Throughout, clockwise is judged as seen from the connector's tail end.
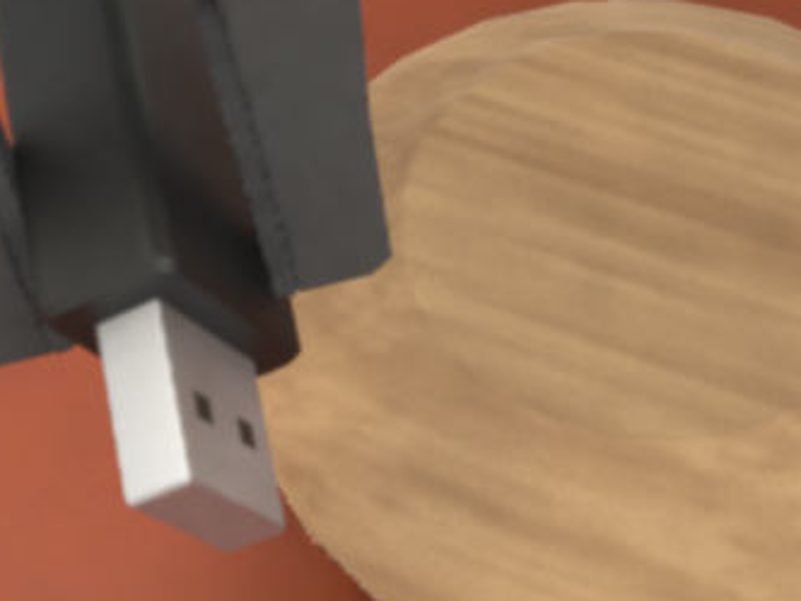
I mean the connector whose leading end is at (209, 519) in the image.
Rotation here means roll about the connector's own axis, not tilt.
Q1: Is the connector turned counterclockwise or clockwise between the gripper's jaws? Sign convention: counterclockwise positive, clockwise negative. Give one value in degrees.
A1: -19
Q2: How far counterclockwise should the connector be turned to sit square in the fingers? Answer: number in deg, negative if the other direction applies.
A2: 19
